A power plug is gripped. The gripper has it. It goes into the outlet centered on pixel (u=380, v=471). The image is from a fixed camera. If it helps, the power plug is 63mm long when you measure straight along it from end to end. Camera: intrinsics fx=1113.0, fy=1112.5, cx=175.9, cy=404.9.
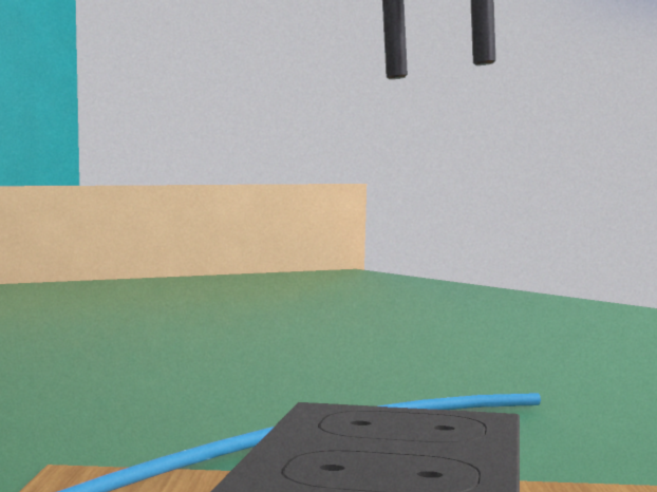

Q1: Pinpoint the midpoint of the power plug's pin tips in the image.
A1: [439, 71]

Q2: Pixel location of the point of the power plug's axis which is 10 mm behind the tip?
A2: [437, 19]

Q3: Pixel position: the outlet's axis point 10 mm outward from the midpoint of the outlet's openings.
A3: [382, 421]

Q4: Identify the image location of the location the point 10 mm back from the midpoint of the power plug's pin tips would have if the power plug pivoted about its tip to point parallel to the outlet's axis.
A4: [441, 19]

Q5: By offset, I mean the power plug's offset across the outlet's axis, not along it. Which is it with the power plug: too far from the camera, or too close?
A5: Too far from the camera, 22.9 mm.

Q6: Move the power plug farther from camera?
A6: No

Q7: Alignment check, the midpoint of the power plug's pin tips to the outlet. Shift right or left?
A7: Left

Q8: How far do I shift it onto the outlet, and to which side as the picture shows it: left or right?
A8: 8.6 mm to the left

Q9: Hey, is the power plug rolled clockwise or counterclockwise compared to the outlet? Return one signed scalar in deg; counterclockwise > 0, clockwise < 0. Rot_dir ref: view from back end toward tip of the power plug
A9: -22

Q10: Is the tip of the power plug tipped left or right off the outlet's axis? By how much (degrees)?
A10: 5 degrees right

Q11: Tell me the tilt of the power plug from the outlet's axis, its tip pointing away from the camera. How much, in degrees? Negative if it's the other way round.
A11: -1

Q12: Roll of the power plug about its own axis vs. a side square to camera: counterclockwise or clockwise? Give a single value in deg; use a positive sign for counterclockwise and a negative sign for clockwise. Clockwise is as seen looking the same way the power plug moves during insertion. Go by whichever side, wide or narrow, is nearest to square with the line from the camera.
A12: -26
